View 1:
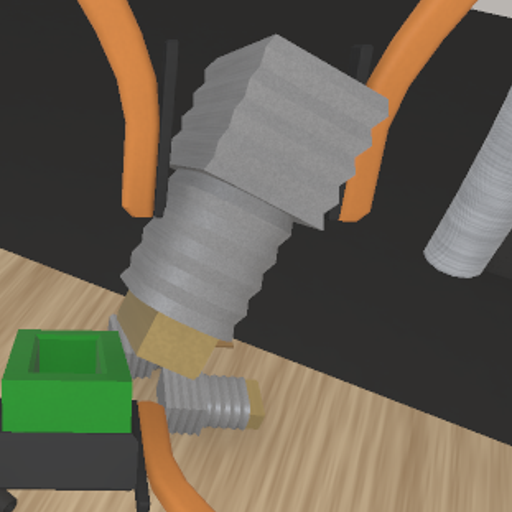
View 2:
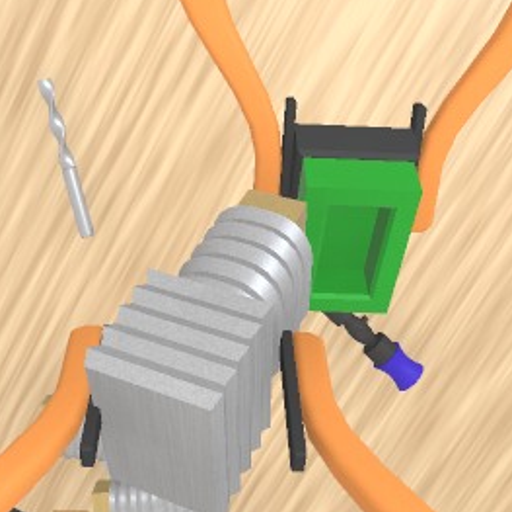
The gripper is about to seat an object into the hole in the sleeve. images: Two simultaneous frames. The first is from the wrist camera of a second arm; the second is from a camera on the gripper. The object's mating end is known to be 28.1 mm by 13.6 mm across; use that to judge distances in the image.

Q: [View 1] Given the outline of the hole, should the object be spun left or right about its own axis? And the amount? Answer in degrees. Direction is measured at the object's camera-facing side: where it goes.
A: Left, 5°
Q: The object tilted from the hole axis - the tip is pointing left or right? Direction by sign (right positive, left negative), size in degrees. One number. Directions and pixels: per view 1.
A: -24
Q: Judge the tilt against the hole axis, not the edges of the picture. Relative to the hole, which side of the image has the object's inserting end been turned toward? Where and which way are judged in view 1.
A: Left
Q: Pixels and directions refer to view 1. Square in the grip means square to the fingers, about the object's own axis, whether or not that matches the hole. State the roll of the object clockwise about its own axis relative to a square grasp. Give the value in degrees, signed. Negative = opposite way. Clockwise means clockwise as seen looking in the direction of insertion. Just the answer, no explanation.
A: -5
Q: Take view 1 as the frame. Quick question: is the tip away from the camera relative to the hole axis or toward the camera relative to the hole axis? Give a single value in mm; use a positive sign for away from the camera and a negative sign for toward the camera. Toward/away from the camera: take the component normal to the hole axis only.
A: -5.1
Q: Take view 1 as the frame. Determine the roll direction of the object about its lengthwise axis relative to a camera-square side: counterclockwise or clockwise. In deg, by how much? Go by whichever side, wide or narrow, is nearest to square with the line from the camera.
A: Counterclockwise, 19°
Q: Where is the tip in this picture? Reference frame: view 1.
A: (151, 347)
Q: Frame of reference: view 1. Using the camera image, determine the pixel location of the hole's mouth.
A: (67, 352)
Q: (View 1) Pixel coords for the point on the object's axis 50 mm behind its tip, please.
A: (266, 128)
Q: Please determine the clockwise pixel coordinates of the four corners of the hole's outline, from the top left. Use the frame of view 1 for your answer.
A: (39, 335), (96, 336), (102, 372), (32, 371)
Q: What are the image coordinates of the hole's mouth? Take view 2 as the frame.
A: (350, 255)
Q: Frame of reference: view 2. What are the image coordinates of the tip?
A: (277, 242)
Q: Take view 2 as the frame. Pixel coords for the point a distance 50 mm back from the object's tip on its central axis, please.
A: (181, 403)
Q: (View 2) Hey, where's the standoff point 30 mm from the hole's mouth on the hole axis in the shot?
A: (367, 352)
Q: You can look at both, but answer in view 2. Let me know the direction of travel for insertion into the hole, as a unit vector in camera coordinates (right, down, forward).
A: [0.00, -0.69, 0.72]
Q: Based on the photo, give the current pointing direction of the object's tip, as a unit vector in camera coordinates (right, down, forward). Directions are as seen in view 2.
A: [0.40, -0.61, 0.68]
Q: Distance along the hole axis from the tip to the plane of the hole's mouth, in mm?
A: 3.3 mm
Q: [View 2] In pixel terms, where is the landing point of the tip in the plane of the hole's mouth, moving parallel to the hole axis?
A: (277, 233)
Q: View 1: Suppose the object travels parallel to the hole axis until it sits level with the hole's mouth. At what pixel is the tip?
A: (151, 361)
